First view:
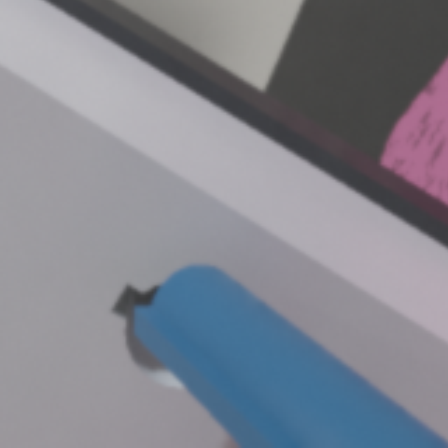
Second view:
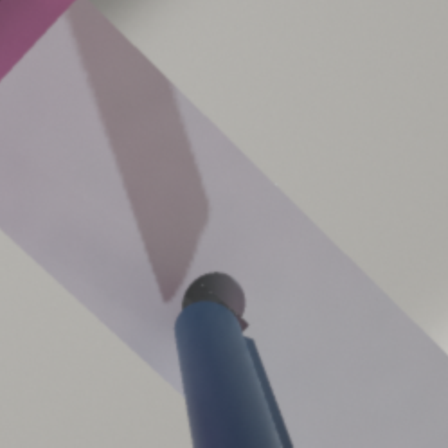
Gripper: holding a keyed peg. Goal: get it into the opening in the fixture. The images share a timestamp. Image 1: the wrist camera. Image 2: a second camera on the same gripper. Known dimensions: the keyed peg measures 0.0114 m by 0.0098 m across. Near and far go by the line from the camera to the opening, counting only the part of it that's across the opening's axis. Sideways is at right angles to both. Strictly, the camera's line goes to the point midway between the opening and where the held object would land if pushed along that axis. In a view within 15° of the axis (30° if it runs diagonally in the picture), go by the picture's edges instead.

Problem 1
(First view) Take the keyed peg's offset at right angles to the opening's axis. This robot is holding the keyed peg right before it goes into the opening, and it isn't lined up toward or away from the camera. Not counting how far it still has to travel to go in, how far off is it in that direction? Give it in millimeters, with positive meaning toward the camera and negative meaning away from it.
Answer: +3.3 mm
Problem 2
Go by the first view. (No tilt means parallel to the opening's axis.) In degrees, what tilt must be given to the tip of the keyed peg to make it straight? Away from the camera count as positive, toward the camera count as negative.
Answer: -4.0°
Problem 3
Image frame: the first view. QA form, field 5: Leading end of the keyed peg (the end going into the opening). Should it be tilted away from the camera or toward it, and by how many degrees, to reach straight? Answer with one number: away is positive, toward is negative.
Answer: -4.0°
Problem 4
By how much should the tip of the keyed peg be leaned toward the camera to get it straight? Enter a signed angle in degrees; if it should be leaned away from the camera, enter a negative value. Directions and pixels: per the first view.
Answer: 4.0°
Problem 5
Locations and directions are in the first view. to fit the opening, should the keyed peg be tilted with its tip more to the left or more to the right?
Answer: right
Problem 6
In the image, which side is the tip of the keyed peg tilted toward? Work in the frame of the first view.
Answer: Left
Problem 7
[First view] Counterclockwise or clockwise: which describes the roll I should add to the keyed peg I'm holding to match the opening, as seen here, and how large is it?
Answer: Clockwise, 30.2°.
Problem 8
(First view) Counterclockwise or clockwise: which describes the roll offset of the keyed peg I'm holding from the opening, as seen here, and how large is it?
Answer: Counterclockwise, 30.2°.
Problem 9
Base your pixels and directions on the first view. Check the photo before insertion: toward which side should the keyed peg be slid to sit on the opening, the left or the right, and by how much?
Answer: The left, 1.9 mm
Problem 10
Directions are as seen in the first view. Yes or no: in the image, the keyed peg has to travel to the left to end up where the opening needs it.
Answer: Yes
